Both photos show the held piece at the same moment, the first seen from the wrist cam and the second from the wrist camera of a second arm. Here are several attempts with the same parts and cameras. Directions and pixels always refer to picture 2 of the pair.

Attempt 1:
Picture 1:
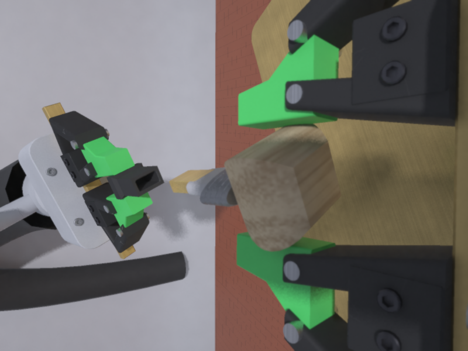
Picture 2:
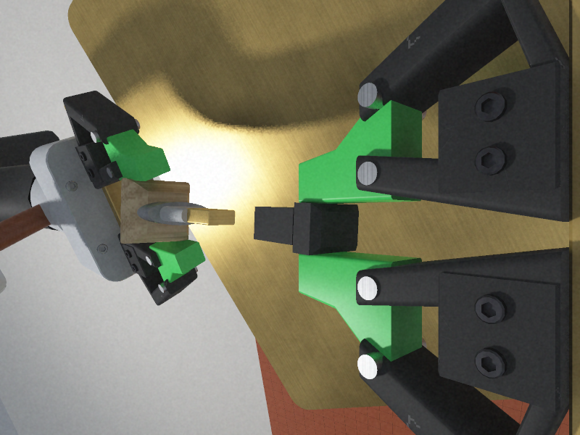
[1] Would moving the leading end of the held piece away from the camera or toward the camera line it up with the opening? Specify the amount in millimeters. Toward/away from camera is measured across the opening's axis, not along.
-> 0.2 mm toward
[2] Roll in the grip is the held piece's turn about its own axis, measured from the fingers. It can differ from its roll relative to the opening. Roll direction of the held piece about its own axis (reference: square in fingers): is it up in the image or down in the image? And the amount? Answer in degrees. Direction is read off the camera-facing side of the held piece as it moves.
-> 25 deg up
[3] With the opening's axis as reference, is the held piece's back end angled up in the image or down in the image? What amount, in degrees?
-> 0 deg
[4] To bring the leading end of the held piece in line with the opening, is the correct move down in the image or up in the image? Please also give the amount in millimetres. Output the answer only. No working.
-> 0.1 mm up
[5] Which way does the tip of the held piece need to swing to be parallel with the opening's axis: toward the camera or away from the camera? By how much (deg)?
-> 0 deg
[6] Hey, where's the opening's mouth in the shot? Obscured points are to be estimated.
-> (274, 222)
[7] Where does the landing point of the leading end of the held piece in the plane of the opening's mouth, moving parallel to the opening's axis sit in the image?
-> (274, 222)
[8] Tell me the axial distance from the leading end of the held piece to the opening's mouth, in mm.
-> 26.4

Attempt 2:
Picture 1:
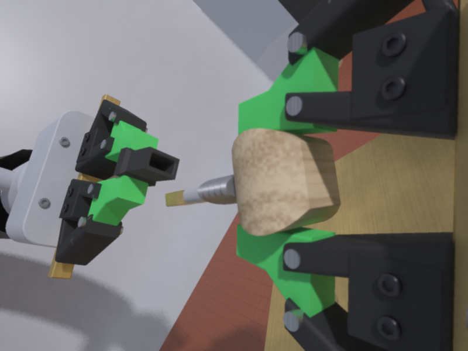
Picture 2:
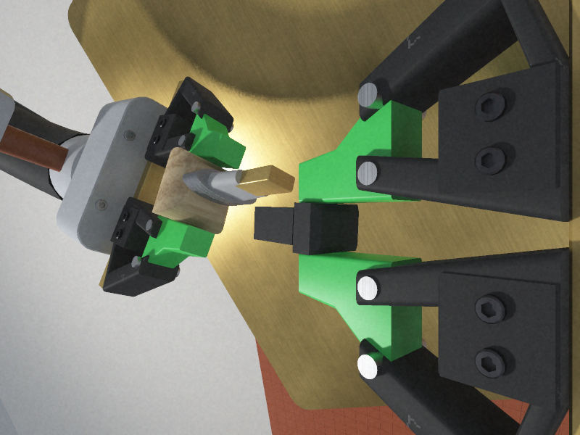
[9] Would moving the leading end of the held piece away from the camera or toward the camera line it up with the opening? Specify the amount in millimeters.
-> 6.8 mm toward
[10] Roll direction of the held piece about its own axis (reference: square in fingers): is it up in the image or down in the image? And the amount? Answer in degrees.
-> 0 deg
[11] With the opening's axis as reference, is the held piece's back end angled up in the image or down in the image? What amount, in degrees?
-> 5 deg down
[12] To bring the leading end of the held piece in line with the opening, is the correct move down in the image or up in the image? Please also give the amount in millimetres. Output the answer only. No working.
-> 12.9 mm down
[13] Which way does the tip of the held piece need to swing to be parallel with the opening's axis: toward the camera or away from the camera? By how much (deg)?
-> 0 deg
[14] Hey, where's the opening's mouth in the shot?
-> (274, 222)
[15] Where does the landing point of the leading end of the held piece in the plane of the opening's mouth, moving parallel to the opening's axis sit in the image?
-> (293, 178)
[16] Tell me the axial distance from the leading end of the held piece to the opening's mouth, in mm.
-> 4.8

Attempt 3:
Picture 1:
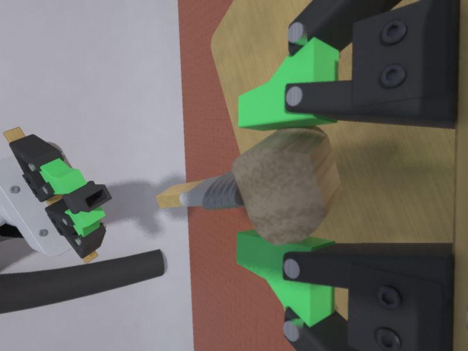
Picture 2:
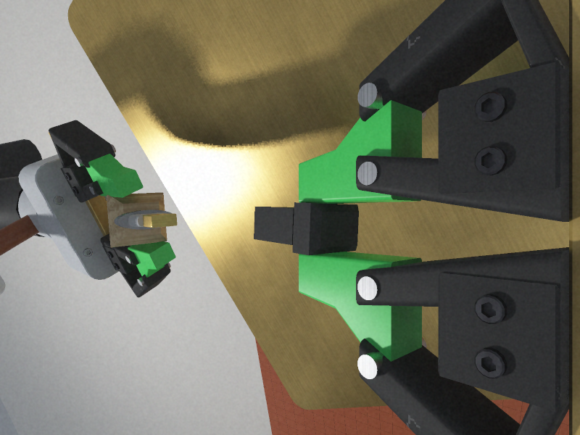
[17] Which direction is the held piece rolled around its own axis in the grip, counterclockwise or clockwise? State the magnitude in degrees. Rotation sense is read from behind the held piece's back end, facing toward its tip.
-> 22 deg counterclockwise
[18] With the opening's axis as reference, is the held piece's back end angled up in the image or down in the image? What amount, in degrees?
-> 1 deg down
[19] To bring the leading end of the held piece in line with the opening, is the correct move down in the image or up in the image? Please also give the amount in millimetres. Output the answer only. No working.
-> 3.6 mm up
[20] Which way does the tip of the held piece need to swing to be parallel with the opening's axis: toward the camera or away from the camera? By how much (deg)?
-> 10 deg away
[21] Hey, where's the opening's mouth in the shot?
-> (274, 222)
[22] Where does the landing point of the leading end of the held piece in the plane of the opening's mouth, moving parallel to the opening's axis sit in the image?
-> (273, 235)
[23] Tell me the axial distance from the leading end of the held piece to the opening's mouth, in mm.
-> 68.2
